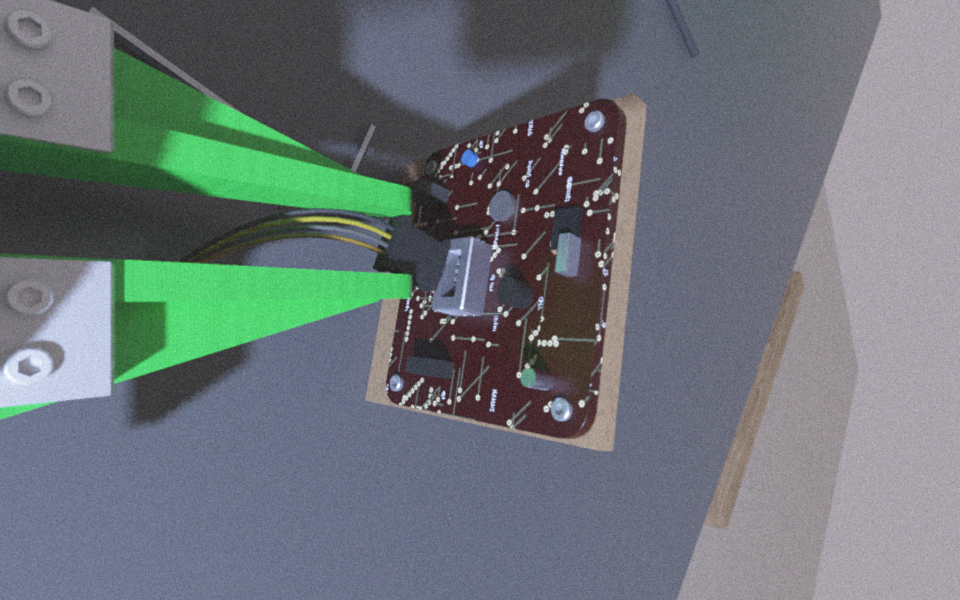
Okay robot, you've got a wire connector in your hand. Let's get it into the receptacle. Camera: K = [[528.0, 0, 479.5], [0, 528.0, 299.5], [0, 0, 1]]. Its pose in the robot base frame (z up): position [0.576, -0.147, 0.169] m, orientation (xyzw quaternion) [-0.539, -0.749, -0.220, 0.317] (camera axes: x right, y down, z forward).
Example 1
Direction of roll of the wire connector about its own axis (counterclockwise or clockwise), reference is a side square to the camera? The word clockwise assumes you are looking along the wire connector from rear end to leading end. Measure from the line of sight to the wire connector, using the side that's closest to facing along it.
counterclockwise

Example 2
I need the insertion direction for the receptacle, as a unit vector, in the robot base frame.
[-0.11, 0.99, 0.00]

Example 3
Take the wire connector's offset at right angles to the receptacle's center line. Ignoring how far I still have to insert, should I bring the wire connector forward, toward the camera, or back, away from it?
I should bring it forward.

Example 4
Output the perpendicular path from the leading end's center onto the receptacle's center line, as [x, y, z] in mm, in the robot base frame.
[0.1, 0.0, 1.6]

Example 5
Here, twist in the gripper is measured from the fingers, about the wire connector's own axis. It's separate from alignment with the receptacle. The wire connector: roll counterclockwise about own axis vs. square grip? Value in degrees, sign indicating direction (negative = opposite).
-0.1

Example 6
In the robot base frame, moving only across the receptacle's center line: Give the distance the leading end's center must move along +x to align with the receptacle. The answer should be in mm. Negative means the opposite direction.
0.1

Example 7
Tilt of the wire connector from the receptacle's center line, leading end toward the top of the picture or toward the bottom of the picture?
down

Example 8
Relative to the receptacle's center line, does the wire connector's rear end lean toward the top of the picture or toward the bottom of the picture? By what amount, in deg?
up, 9.8°

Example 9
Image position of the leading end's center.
[437, 270]

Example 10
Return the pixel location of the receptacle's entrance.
[450, 273]

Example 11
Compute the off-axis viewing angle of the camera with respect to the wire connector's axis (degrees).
54.2°

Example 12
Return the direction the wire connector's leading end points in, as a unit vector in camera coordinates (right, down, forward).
[0.65, 0.38, 0.66]

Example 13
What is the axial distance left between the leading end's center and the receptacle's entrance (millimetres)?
2.9 mm

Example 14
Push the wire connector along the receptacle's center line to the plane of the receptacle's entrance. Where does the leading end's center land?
[446, 273]
